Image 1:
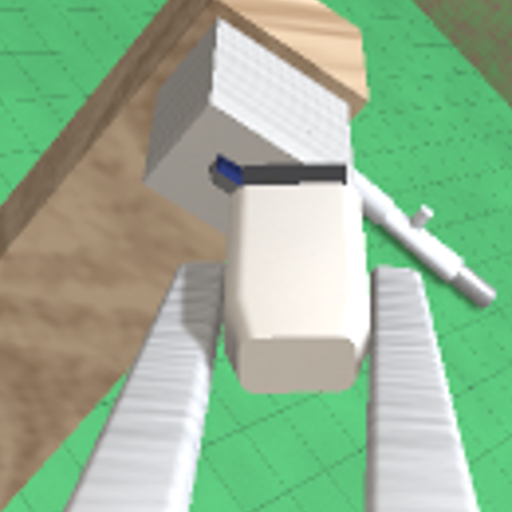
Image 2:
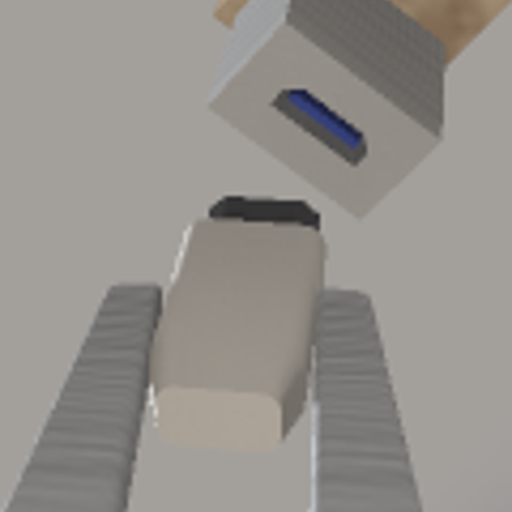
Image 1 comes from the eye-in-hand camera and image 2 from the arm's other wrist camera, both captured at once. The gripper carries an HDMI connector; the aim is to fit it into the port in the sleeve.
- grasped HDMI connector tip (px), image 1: [294, 177]
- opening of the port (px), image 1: [249, 190]
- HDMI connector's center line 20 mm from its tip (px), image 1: [295, 265]
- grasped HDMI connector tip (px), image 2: [265, 212]
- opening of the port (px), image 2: [323, 124]
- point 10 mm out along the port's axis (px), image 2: [316, 165]
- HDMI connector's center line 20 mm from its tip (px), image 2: [243, 310]
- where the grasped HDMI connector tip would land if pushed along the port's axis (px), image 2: [274, 173]
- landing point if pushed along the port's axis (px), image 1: [293, 141]
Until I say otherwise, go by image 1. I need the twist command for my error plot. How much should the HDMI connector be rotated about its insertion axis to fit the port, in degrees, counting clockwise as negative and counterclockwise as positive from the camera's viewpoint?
-38°
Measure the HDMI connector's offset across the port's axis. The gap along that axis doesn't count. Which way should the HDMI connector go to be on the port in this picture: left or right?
left
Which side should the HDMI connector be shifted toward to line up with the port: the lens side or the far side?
the far side
